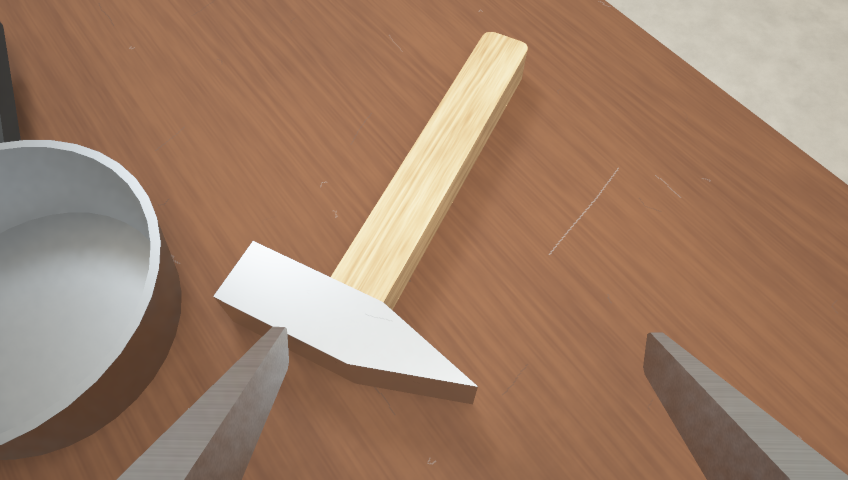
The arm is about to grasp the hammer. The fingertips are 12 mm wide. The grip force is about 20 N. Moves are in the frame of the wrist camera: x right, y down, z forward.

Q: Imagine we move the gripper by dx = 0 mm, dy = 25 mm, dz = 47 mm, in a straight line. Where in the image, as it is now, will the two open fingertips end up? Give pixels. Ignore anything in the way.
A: (318, 394) and (595, 398)

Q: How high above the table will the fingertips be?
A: 23 mm

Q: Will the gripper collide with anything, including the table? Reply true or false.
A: false
